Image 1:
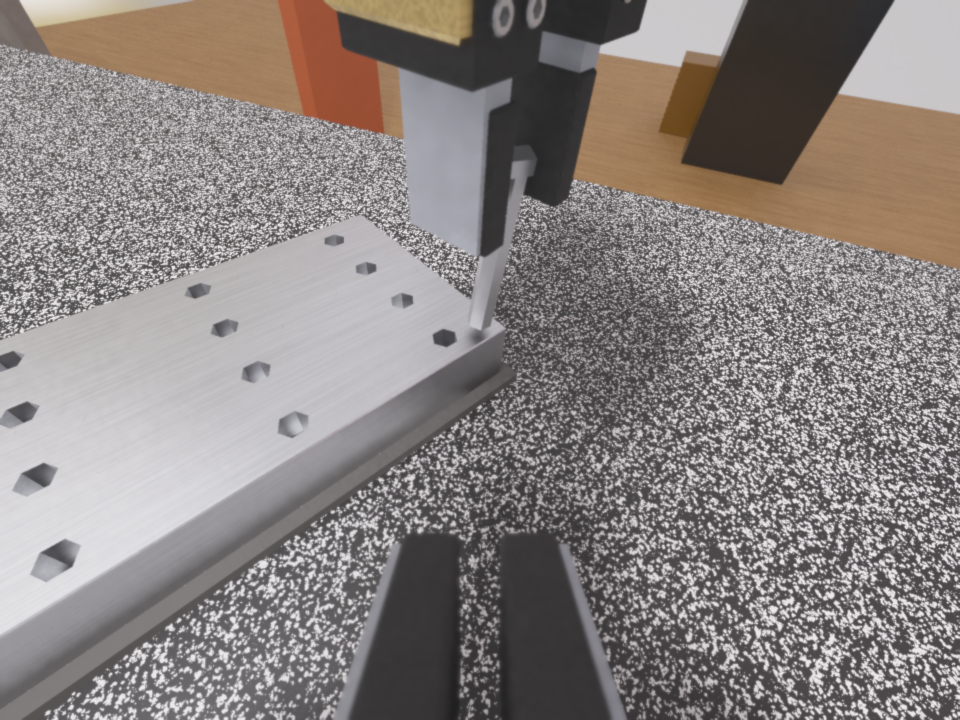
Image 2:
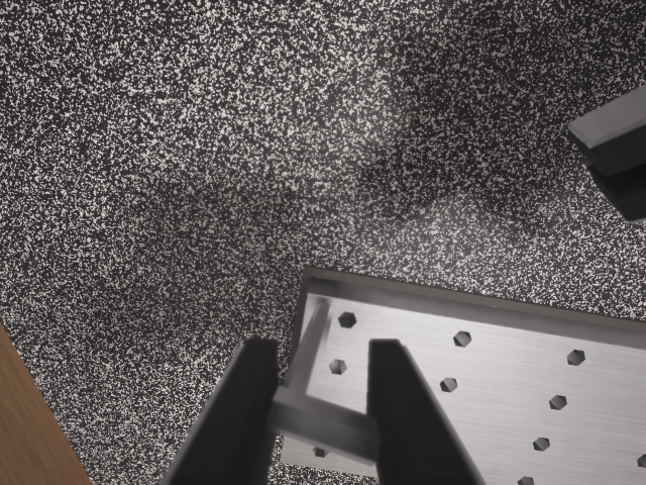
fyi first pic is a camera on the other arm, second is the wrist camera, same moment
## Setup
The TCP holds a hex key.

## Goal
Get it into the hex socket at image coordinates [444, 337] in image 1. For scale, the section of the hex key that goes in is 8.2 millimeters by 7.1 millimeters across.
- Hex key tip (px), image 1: [478, 323]
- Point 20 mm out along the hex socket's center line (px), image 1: [444, 289]
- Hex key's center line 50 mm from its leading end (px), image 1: [512, 169]
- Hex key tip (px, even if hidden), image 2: [324, 310]
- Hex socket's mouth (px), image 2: [347, 320]
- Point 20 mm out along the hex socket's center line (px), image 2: [352, 348]
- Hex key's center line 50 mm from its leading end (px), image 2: [293, 406]
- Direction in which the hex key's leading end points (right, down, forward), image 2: [0.14, -0.13, 0.98]
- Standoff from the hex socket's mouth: 3.0 mm
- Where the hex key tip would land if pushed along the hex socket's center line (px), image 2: [324, 307]
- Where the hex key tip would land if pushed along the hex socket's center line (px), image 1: [478, 329]

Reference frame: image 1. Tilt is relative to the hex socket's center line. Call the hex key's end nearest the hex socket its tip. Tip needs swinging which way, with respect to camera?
Away from the camera.

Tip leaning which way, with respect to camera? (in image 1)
Toward the camera.

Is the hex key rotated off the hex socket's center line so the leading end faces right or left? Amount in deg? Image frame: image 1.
Left, 6.3°

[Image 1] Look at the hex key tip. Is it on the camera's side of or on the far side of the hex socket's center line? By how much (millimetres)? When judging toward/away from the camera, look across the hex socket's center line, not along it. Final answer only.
Far side, 4.5 mm

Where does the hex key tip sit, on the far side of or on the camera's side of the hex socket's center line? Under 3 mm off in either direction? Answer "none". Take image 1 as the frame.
Far side

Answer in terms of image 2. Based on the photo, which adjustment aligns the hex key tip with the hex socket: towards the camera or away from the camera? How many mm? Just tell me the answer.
Away, 6.7 mm

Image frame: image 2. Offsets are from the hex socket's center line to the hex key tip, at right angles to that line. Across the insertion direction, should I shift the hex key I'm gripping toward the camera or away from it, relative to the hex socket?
I should shift it away from the camera.

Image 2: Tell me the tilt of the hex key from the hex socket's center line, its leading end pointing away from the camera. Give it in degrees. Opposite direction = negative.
3.0

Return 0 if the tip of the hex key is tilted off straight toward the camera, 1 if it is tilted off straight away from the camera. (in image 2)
1
